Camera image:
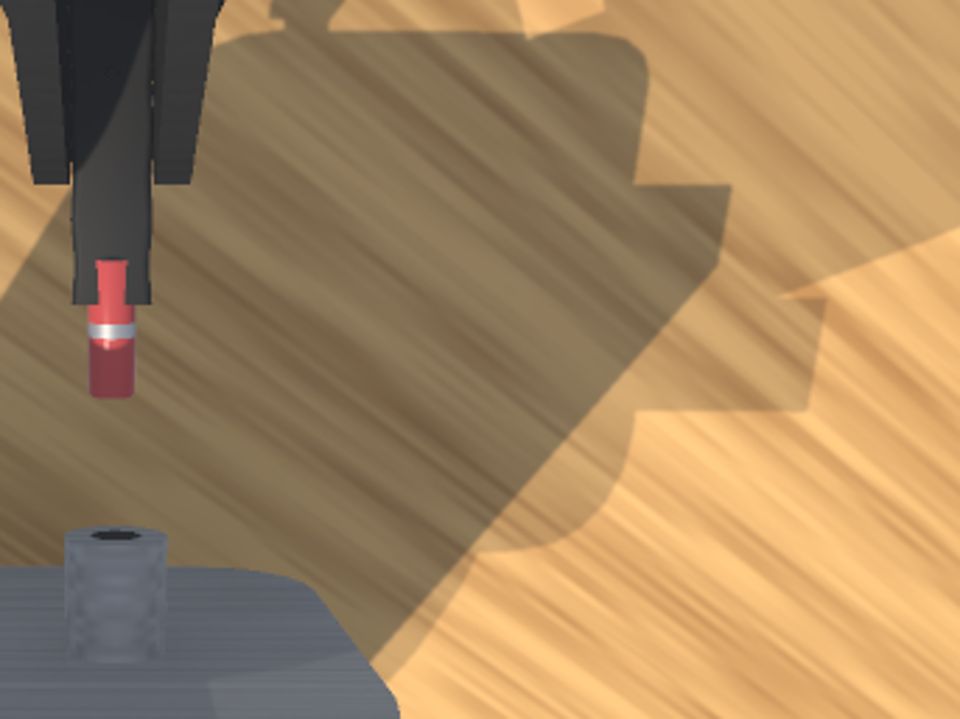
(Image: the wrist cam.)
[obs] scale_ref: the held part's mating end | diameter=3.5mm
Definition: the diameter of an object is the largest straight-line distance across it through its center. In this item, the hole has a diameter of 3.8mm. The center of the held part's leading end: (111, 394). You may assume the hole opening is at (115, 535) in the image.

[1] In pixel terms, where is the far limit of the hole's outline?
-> (115, 530)

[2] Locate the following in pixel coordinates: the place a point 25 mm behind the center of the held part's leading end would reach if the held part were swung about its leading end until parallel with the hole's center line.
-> (113, 18)

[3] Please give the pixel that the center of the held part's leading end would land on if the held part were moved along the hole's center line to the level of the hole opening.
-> (111, 518)

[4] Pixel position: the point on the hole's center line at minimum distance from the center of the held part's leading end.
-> (116, 401)

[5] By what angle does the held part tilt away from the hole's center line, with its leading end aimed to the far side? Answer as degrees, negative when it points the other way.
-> 7

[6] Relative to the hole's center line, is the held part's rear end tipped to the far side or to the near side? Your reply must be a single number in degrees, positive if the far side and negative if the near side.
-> -7

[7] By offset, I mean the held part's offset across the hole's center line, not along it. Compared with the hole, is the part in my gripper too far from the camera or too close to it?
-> It's too far from the camera.

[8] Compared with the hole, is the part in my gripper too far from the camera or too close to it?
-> It's too far from the camera.

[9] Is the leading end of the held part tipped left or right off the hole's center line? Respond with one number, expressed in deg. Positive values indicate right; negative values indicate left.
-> 0

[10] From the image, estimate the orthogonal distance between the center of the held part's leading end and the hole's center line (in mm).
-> 7 mm
